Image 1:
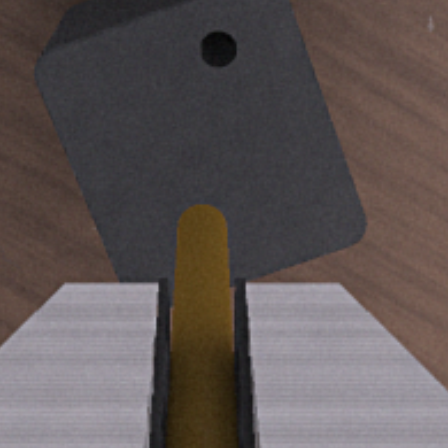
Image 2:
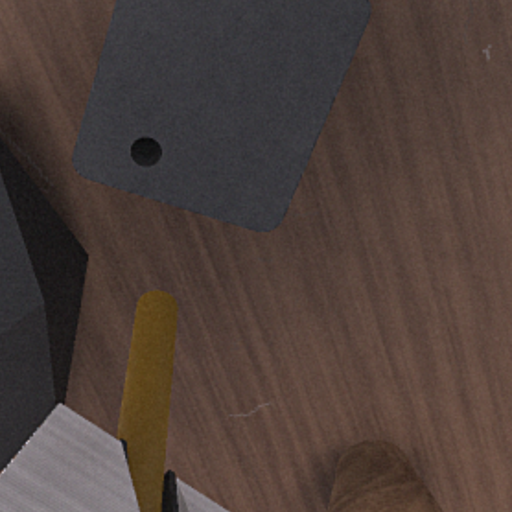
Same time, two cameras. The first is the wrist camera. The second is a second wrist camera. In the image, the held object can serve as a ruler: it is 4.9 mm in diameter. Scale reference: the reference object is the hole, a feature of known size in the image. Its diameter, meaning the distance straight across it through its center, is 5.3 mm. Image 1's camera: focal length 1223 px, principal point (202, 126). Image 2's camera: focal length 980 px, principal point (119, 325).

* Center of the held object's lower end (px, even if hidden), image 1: (202, 225)
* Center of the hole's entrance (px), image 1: (218, 49)
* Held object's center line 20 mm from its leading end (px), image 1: (202, 309)
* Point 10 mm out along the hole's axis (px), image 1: (219, 65)
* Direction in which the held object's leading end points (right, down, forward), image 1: [0.00, -0.27, 0.96]
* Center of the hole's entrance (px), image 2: (146, 152)
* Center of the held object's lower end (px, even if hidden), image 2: (157, 305)
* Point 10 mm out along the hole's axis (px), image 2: (141, 175)
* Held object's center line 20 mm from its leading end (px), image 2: (145, 407)
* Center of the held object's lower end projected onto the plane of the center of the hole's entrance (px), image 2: (178, 134)
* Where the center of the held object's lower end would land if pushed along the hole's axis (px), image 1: (202, 89)

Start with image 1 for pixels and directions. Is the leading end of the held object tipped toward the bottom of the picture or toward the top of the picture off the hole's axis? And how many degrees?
0.0°

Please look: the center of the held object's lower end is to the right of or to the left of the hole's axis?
Left

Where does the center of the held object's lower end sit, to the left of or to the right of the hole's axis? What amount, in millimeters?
2.3 mm left

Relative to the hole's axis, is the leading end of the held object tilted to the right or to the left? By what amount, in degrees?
0.0°

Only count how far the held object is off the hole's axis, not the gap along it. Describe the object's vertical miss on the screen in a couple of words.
Too far down

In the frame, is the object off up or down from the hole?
down
